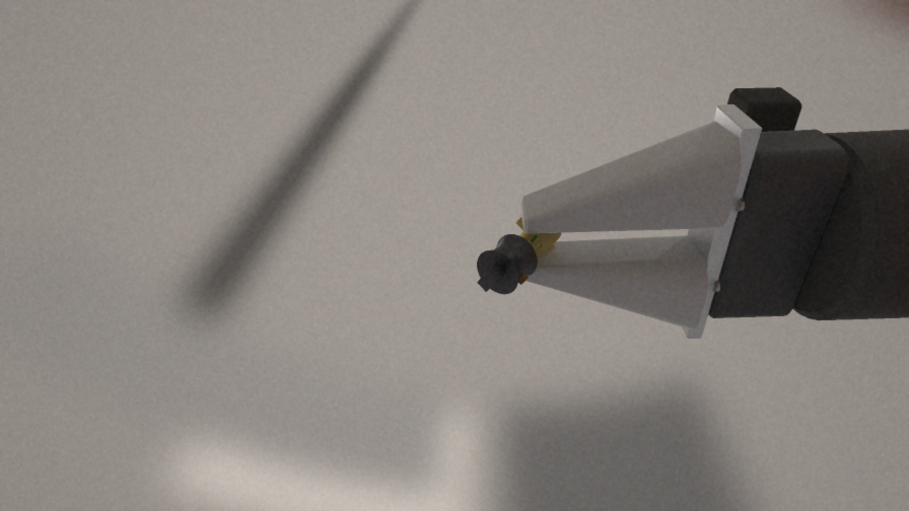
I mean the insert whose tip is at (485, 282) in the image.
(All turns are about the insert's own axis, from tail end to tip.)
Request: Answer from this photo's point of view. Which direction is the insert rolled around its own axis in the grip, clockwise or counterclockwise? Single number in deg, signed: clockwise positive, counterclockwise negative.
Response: +31.9
